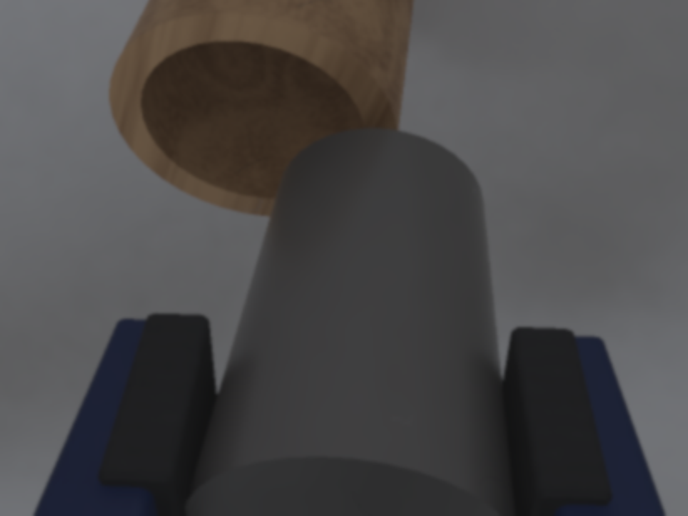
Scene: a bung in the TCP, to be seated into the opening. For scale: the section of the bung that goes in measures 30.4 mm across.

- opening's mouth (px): (252, 126)
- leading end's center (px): (380, 205)
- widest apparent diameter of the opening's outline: 228 px
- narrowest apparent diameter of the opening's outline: 150 px
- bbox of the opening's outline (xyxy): [140, 40, 364, 198]
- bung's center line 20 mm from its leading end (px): (368, 332)
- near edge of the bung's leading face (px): (401, 131)
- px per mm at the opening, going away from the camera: 4.9
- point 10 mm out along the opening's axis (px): (234, 184)
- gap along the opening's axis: 3 mm
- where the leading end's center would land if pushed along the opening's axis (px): (382, 187)

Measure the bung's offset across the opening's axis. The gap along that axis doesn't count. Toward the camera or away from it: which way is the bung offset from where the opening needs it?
Away

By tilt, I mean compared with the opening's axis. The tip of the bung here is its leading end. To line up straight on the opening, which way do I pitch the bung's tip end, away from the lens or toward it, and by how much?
Toward the lens, 5°

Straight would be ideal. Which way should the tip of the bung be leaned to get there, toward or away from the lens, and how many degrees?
Toward the lens, 5°

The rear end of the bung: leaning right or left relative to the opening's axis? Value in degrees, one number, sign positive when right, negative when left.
1

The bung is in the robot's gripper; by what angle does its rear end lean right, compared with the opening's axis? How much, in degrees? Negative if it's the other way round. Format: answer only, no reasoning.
1
